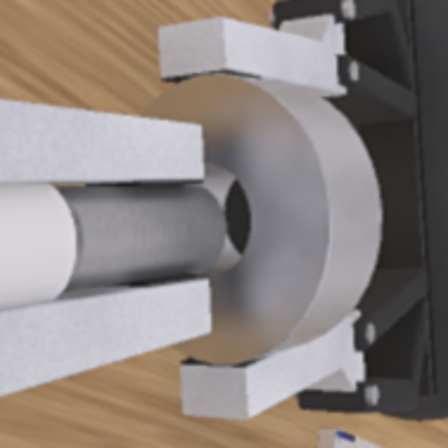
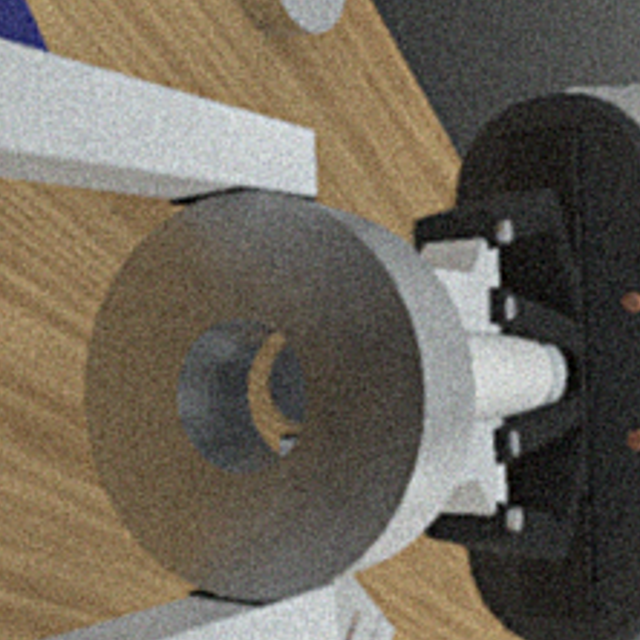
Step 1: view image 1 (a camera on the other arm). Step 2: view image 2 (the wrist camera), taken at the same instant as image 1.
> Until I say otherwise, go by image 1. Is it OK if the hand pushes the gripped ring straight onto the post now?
Yes. It's lined up and straight, so slide it straight on.
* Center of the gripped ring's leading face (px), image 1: (207, 219)
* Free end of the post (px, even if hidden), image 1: (199, 227)
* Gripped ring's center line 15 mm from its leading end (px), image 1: (258, 215)
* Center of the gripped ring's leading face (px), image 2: (306, 392)
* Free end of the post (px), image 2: (304, 382)
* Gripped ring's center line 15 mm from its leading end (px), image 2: (245, 395)
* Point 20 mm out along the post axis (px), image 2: (221, 385)
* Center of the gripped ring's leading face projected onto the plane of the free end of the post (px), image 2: (310, 392)
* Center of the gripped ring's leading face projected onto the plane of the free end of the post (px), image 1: (203, 219)
